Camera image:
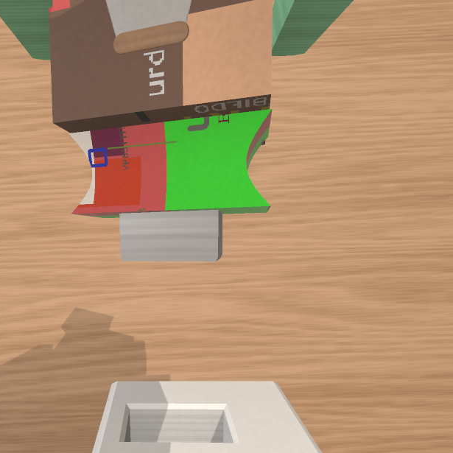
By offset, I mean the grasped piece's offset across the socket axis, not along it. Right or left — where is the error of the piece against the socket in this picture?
Left

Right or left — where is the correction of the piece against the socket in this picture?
Right

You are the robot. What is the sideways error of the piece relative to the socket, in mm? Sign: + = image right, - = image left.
-0.7 mm

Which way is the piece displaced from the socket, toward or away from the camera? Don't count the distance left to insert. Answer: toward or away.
away

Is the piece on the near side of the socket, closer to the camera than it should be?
No

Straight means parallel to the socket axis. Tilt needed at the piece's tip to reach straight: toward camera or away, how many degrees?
Away, 5°

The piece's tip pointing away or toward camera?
toward

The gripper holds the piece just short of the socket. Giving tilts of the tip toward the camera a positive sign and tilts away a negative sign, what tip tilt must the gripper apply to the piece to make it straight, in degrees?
-5°
